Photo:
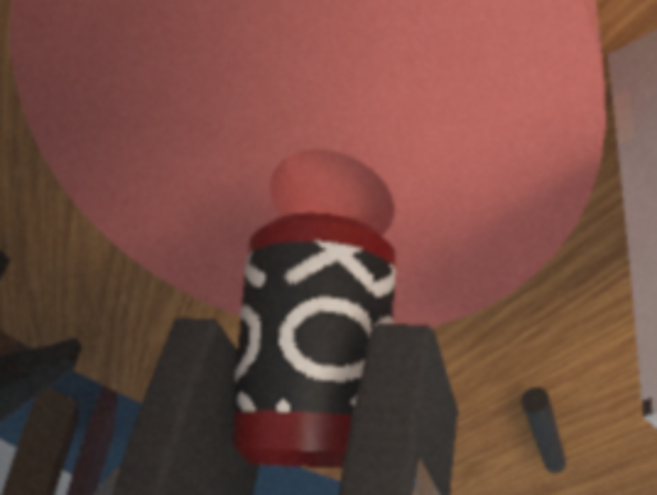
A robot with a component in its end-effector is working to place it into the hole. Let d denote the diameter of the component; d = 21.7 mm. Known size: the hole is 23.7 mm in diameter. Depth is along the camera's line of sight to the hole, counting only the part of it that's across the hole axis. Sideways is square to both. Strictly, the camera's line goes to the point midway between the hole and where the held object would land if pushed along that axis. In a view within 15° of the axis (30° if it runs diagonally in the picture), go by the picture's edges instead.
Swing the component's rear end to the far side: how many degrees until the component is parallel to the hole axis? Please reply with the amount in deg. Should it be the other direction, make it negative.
-18
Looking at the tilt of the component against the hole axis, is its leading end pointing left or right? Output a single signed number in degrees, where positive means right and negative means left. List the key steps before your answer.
Leading end at (323,237)
30 mm back along its center line: (312,449)
If it were straight, that would be at (264,427)
The difference has a component of 55.5 px right
At about 7.82 px/mm, that's 55.5 / 7.82 = 7.1 mm
Its rear end leans asin(7.1 / 30) = 14° that way, so its leading end points left
Answer: -14
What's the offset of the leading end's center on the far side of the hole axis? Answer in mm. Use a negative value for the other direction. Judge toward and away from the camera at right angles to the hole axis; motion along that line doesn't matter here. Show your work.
Leading end at (323,237), hole at (330,201)
Gap along the axis ≈ 17.1 mm
Pushed straight in, it lands at (353,162)
Its miss has a component of 45.1 px to the near side
Scale that way ≈ 4.15 px/mm
Offset = 45.1 / 4.15 = 10.9 mm
Answer: -10.9
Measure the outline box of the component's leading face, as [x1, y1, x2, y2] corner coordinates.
[265, 212, 383, 258]
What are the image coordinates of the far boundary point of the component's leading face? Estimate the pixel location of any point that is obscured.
(312,256)
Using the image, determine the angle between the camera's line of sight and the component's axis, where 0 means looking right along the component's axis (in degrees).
69
